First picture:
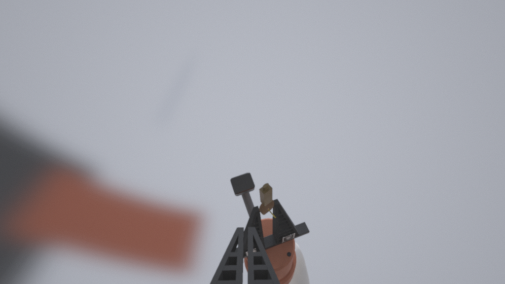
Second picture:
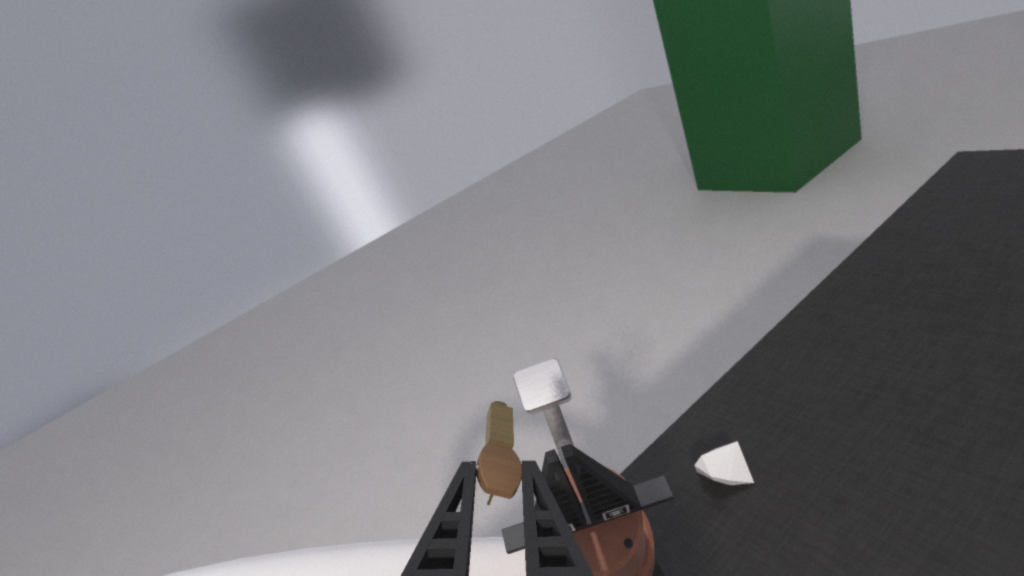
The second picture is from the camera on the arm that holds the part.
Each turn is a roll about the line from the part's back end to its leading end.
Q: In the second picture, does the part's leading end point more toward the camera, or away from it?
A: Away
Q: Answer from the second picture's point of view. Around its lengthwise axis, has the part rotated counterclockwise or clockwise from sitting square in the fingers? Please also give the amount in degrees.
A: Clockwise, 18 degrees
